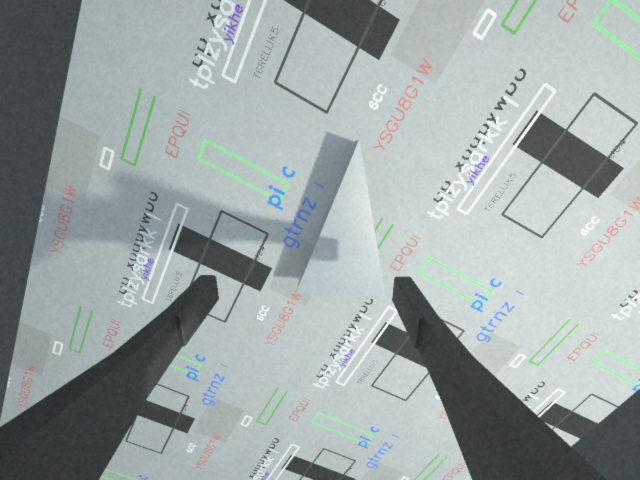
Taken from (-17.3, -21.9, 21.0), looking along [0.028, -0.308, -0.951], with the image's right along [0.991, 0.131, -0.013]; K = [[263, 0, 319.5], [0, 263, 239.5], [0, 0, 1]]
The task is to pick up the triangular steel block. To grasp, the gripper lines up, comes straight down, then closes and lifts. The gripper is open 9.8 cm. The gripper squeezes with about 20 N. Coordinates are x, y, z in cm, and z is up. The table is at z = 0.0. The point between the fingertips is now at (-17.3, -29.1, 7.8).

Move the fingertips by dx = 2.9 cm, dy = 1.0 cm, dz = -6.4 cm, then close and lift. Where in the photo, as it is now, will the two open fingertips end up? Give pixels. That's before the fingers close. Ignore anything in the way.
(286, 241) and (412, 242)

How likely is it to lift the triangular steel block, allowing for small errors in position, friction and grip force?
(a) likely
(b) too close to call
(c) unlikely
a

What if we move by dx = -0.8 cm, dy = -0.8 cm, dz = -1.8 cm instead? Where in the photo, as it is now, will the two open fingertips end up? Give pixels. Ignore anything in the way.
(216, 283) and (370, 284)

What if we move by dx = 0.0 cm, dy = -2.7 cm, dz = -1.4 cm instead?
(225, 314) and (378, 315)
